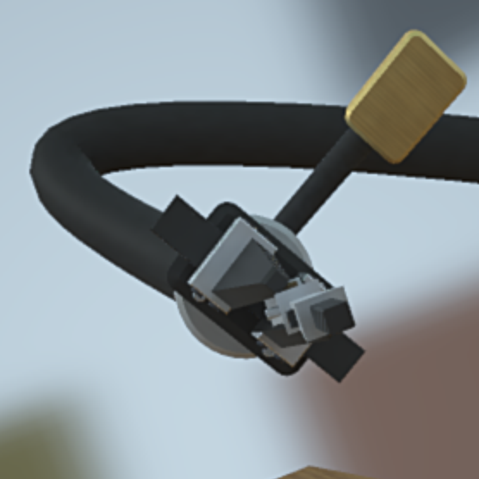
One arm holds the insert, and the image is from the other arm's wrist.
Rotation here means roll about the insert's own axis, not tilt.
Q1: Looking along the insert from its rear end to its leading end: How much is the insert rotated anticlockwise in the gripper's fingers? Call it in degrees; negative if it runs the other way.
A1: 32

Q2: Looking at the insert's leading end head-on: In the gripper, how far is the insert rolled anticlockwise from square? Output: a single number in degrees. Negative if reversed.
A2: -32

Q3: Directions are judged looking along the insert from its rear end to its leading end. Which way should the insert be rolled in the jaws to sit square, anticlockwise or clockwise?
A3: clockwise
